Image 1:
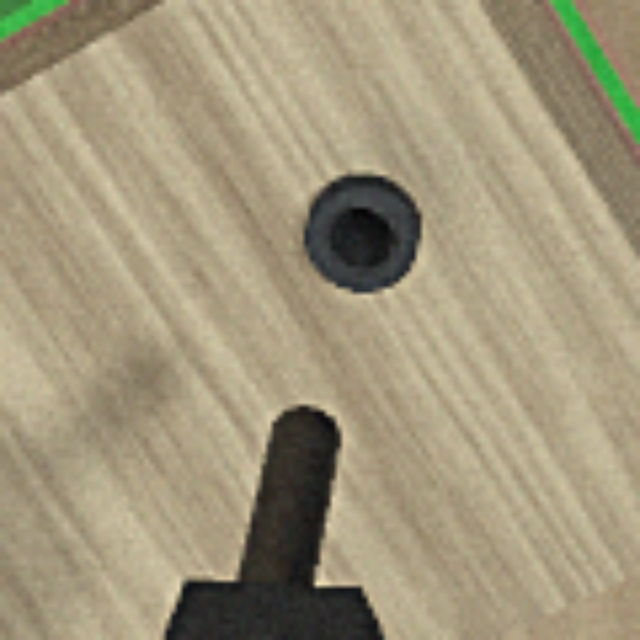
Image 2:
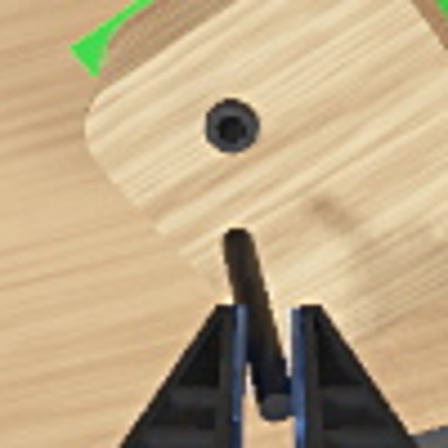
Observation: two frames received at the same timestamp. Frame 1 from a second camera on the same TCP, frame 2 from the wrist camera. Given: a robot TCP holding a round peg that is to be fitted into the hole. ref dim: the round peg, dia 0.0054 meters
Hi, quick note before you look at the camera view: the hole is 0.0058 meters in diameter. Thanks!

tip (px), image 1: (306, 435)
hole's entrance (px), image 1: (360, 240)
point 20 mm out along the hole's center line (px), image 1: (336, 334)
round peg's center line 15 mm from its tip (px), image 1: (279, 562)
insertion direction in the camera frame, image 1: [0.13, -0.26, 0.96]
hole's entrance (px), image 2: (231, 131)
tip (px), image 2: (237, 241)
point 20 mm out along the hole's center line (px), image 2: (228, 189)
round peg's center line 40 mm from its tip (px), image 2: (277, 408)
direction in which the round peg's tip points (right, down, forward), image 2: [-0.16, -0.39, 0.91]
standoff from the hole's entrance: 34.6 mm
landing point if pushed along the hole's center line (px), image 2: (241, 134)
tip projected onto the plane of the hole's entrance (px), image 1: (352, 259)
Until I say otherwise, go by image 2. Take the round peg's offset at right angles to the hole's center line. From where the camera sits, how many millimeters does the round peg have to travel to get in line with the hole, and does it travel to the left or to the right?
1.8 mm, to the left
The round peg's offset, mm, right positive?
1.8 mm
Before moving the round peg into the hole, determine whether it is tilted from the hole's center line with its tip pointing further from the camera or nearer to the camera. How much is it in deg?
further, 0.7°
